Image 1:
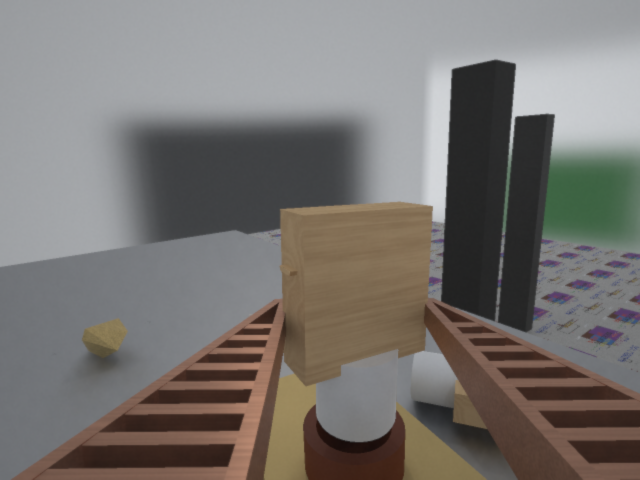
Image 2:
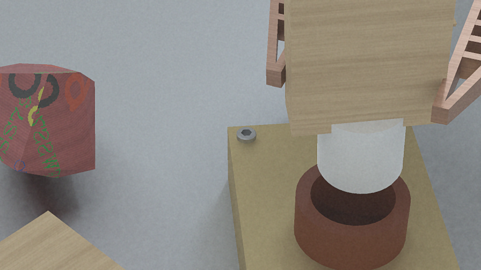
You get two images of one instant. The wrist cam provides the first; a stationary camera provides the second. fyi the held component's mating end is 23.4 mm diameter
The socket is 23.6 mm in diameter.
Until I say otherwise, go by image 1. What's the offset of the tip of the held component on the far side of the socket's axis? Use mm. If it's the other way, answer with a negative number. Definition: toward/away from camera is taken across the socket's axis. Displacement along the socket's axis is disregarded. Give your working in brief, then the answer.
Image 1: tip at x=355, y=415, socket at x=353, y=424
Image 2: tip at x=359, y=165, socket at x=353, y=195
Let g be the gap along the axis, d the offset away from image 1's camera, and s the offset to the right in image 1
s ≈ 0.6 mm
In image 1 it looks 2.5 mm out along the axis: 0.78 g + 0.63 d = 2.5
In image 2 it looks 8.4 mm out along the axis: 0.72 g - 0.65 d + 0.22 s = 8.4
Solving: g = 7.1 mm, d = -4.8 mm
Answer: -4.8
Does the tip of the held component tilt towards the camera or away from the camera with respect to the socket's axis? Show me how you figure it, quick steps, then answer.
If it were straight, the held component would be seen about 52° from end-on
It's seen about 54° from end-on
Its rear end leans 54 - 52 = 2° away from the camera, so its tip points towards the camera
Answer: towards
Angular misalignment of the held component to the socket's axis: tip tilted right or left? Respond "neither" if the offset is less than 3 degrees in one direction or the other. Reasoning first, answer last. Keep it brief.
Tip at x=355, y=415
50 mm back along its center line: x=358, y=251
If it were straight, that would be at x=353, y=252
The difference has a component of 4.5 px right
At about 3.73 px/mm, that's 4.5 / 3.73 = 1.2 mm
Its rear end leans asin(1.2 / 50) = 1° that way, so its tip points left
Answer: neither
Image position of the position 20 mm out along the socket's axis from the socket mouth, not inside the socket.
x=352, y=367
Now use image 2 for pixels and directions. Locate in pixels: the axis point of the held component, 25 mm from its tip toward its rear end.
x=363, y=95
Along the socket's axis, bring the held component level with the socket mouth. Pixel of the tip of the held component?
x=357, y=184
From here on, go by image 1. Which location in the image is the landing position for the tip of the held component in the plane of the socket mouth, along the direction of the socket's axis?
x=355, y=435
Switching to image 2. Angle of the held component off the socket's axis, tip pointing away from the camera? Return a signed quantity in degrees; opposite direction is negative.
1
